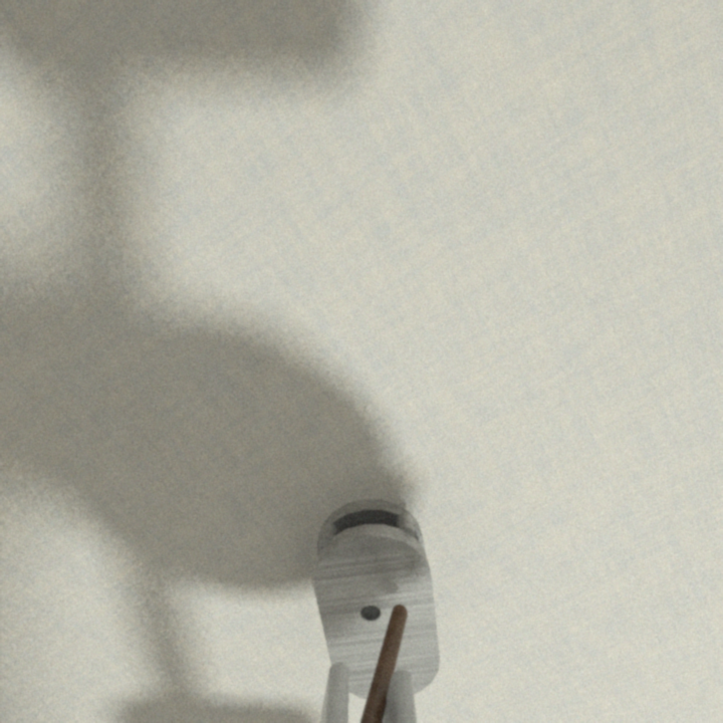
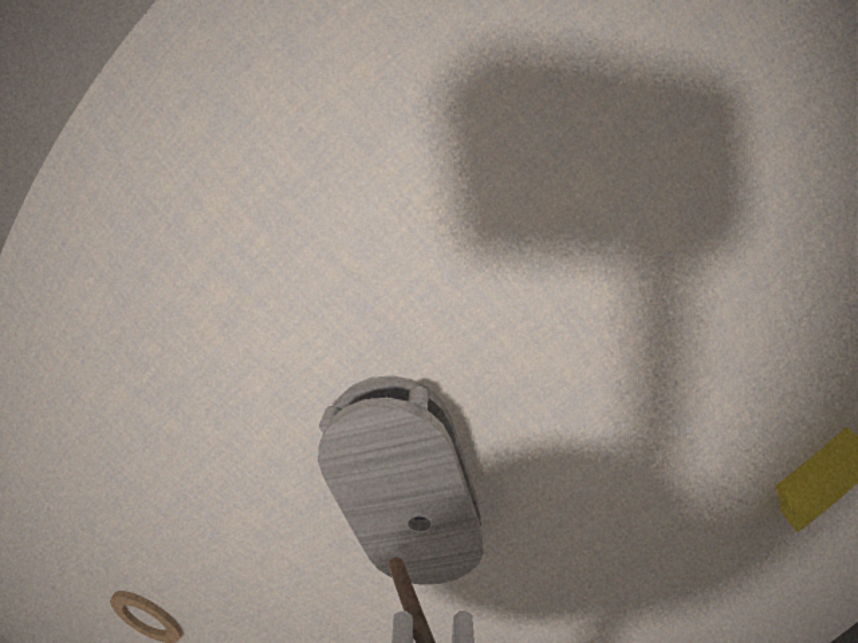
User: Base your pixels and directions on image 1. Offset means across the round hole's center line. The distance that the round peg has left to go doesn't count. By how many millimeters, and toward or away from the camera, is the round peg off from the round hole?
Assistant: 7.8 mm toward the camera.
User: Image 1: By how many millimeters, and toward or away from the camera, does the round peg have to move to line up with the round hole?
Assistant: 7.8 mm away from the camera.
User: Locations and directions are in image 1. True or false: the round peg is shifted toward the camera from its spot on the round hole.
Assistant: True
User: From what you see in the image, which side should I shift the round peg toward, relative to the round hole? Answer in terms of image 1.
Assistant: The left
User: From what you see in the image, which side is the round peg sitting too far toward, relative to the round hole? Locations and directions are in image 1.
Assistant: The right
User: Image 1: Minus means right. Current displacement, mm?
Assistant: -9.3 mm
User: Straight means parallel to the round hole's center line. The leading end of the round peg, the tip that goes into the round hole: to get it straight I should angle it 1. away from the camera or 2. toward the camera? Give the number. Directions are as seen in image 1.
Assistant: 2
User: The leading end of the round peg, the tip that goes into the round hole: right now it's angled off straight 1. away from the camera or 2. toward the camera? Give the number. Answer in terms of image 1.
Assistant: 1
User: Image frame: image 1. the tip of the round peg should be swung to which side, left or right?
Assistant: left
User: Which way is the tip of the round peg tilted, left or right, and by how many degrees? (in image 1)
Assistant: Right, 18.6 degrees
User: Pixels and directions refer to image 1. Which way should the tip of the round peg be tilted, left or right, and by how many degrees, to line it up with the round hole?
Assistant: Left, 18.6 degrees
